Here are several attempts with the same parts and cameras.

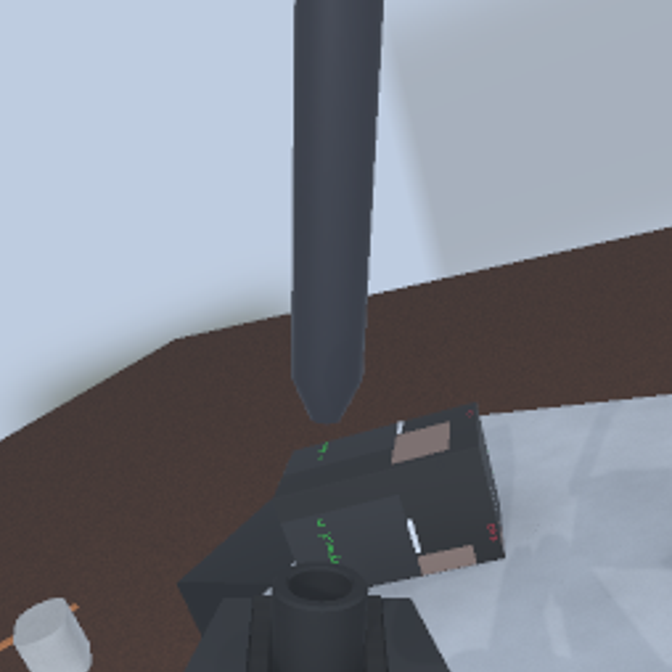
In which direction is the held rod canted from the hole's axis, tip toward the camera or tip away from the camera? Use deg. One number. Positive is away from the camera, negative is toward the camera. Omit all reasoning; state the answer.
0.0
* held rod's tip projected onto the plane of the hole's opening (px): [320, 583]
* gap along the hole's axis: 1.87 cm

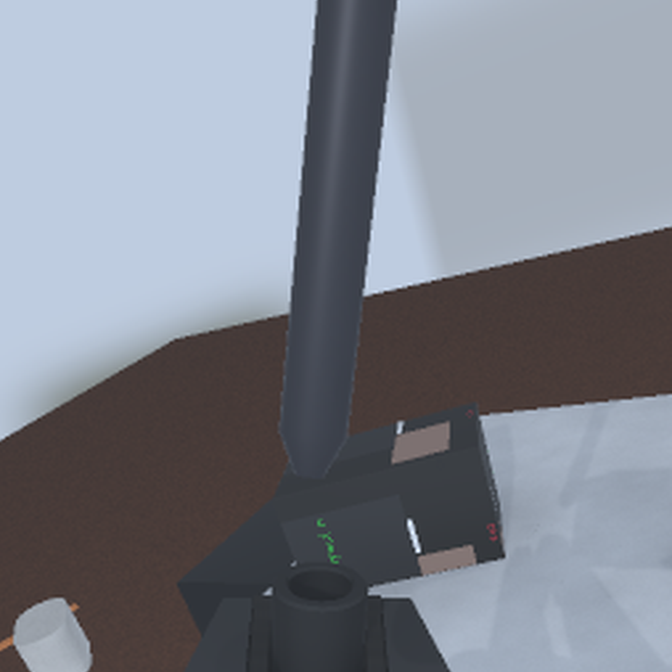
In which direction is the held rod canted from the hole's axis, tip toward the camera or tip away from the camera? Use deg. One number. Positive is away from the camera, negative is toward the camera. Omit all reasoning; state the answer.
-13.7
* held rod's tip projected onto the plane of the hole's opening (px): [306, 583]
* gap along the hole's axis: 1.28 cm

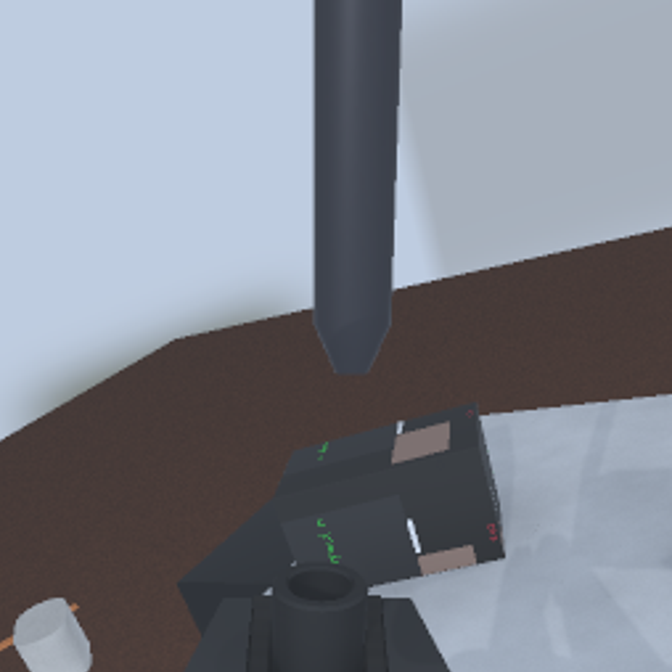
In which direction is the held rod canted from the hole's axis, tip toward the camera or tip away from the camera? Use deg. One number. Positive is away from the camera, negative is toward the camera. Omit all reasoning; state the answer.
-8.9
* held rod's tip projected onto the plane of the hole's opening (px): [340, 599]
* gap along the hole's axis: 2.43 cm

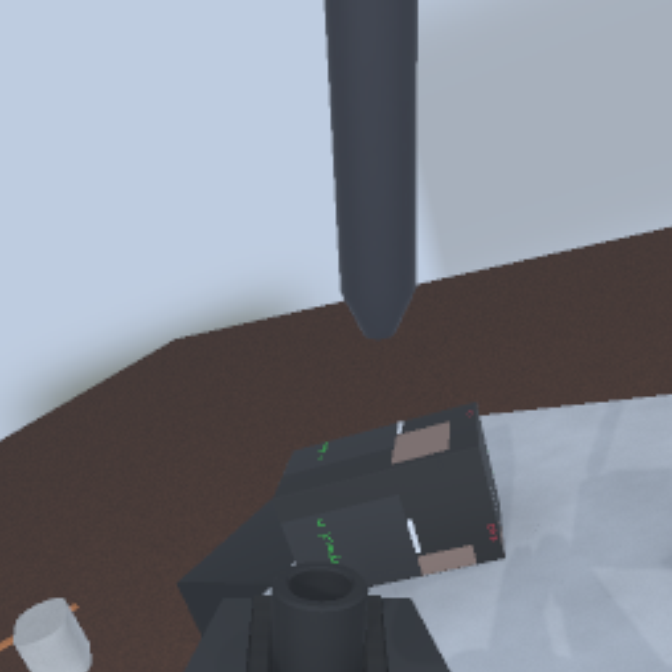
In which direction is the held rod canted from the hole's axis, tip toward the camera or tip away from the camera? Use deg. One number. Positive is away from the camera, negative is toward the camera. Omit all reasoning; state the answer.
8.4
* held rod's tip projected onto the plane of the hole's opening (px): [363, 580]
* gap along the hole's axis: 2.68 cm

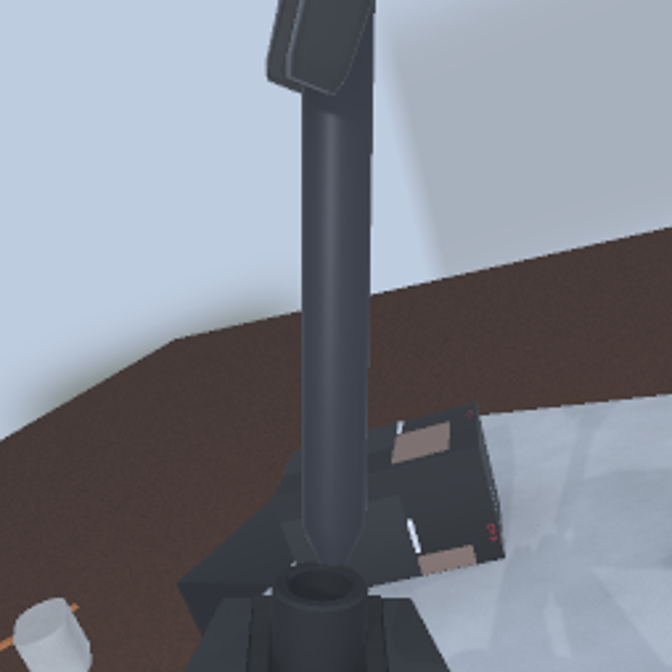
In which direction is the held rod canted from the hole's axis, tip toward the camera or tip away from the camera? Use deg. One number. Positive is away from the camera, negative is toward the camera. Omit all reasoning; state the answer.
-19.6
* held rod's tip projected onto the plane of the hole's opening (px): [332, 582]
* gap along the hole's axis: 0.24 cm
